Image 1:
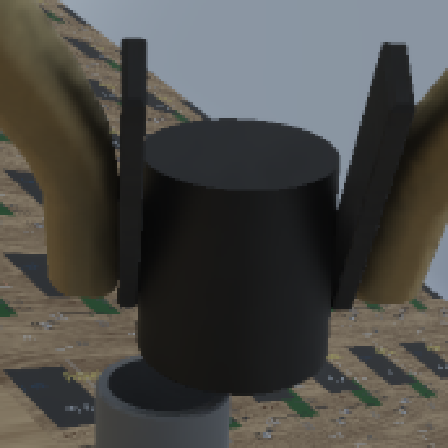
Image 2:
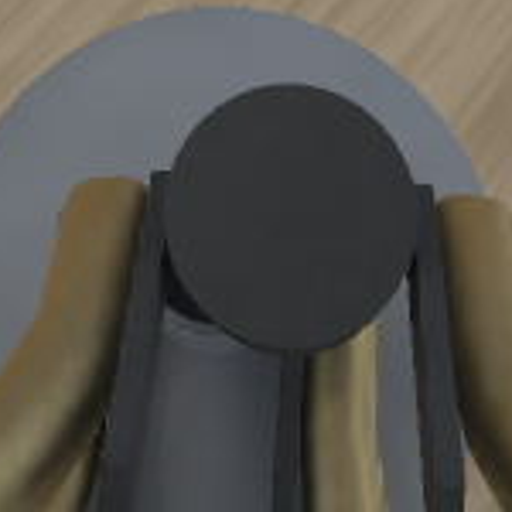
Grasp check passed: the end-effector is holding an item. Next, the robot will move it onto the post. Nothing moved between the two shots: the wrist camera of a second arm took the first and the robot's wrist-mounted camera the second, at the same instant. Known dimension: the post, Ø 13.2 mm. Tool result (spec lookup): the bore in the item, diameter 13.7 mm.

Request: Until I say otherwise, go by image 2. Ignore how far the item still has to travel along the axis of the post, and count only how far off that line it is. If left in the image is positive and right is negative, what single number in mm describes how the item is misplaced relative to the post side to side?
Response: -6.7 mm

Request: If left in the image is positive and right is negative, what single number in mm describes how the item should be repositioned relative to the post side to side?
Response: +6.7 mm

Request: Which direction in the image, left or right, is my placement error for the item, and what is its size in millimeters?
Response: Right, 6.7 mm

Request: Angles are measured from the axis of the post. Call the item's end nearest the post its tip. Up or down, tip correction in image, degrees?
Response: Down 3°

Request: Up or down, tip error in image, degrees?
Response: Up 3°

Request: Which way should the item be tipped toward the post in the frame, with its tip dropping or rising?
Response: dropping

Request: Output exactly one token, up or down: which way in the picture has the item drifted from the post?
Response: up

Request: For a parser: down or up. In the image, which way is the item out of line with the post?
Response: up

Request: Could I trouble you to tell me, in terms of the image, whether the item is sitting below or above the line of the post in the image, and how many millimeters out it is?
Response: Above, 1.0 mm
